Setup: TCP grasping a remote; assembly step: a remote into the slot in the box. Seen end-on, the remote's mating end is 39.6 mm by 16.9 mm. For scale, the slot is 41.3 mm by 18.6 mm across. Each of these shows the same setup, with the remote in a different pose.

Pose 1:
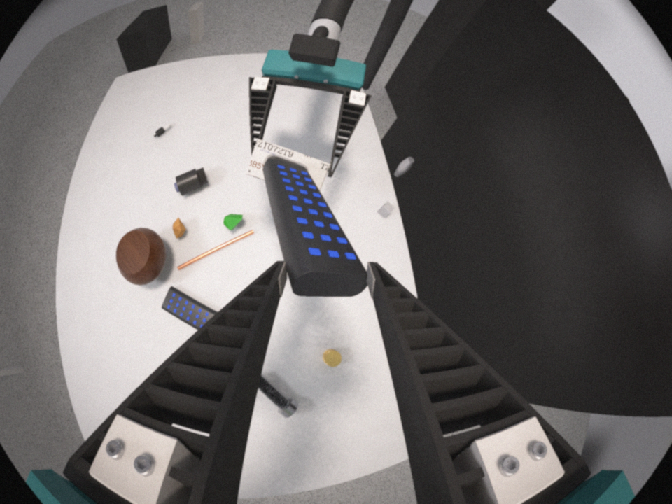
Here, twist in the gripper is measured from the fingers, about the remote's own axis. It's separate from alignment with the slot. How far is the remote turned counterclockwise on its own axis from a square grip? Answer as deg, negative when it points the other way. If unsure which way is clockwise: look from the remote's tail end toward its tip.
-24.8
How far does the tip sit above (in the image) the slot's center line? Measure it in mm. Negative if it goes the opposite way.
-1.0
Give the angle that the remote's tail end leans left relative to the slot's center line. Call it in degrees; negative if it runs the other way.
-17.0

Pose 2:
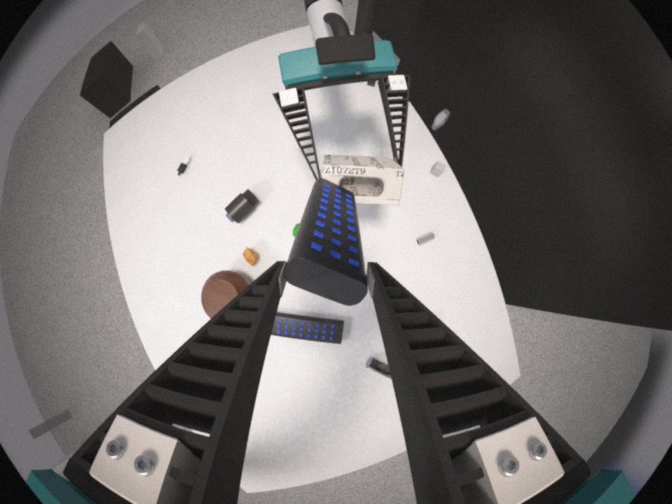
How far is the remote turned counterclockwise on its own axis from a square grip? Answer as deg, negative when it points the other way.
-24.7
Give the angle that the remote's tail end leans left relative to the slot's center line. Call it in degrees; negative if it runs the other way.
2.4

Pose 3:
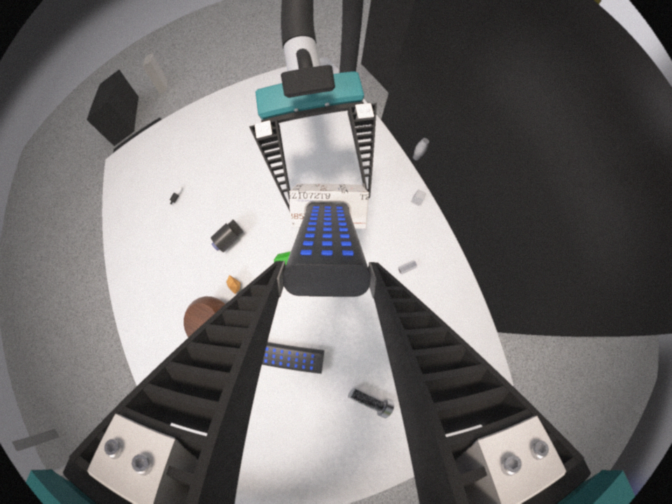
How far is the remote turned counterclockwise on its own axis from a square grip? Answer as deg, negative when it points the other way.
0.0
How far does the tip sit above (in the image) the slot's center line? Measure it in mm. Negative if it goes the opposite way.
0.0
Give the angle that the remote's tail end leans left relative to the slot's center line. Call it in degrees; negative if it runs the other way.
0.0
